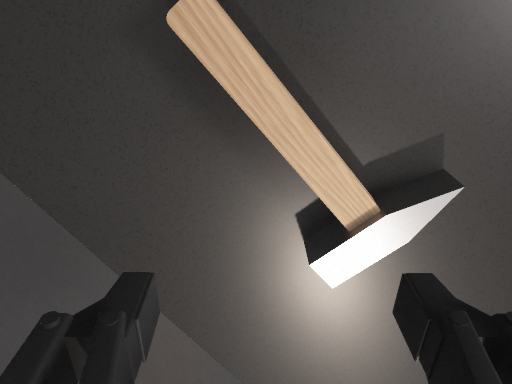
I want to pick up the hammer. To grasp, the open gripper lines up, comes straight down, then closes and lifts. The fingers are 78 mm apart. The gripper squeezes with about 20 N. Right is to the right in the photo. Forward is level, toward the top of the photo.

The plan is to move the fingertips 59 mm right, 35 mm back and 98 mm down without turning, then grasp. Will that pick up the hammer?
Yes
